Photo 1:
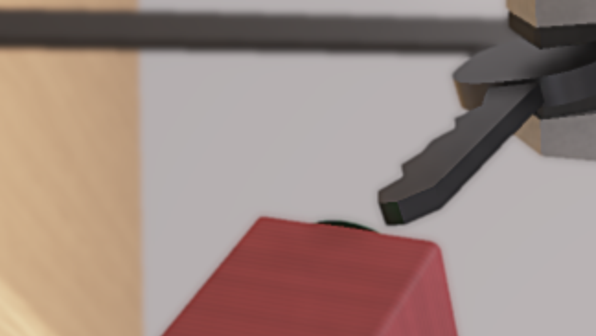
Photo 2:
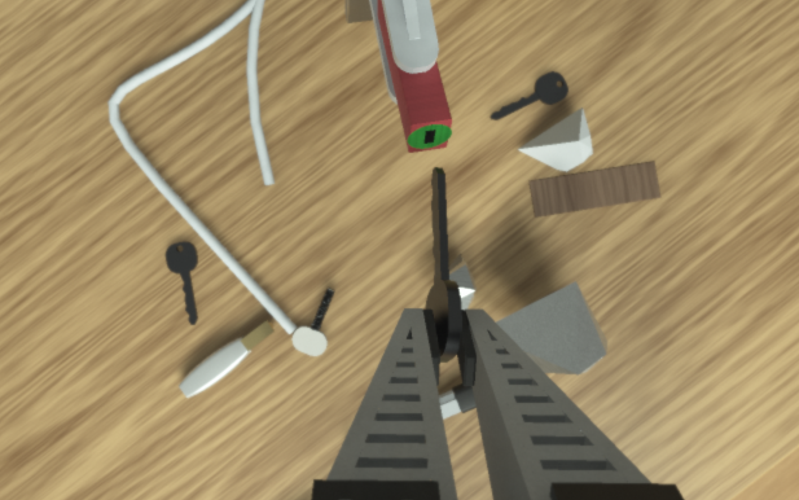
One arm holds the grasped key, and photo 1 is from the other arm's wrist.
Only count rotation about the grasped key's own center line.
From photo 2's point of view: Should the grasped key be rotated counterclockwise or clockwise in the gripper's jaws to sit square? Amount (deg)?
counterclockwise, 13°
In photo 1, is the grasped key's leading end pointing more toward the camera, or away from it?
toward
